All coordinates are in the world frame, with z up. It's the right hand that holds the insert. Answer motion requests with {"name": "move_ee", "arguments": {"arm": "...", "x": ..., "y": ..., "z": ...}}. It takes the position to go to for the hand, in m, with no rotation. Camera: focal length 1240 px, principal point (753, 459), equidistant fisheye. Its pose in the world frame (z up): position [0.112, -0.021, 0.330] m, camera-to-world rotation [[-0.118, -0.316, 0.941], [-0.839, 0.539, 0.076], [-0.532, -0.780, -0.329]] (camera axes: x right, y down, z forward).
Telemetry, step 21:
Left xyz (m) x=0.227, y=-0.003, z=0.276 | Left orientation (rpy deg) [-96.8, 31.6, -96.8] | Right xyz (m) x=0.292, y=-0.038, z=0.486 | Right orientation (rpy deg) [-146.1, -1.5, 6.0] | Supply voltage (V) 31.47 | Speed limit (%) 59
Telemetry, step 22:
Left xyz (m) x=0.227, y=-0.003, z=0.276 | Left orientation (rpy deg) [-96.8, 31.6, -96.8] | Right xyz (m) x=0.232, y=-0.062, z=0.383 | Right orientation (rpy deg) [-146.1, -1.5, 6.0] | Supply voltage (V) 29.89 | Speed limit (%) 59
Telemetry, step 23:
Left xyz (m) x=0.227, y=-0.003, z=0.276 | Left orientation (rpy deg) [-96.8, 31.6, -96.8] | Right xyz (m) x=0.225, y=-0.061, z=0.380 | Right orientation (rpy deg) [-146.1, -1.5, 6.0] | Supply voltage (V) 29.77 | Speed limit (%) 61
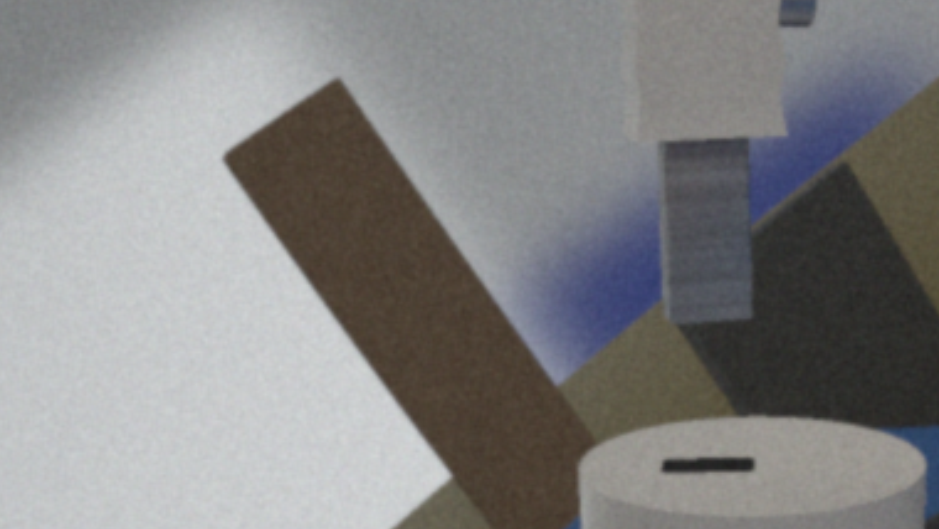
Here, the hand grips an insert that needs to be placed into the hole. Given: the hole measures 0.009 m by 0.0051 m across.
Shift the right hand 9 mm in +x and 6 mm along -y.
{"name": "move_ee", "arguments": {"arm": "right", "x": 0.234, "y": -0.067, "z": 0.380}}
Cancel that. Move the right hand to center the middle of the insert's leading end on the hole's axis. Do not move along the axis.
{"name": "move_ee", "arguments": {"arm": "right", "x": 0.225, "y": -0.061, "z": 0.380}}
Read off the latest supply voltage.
29.77 V
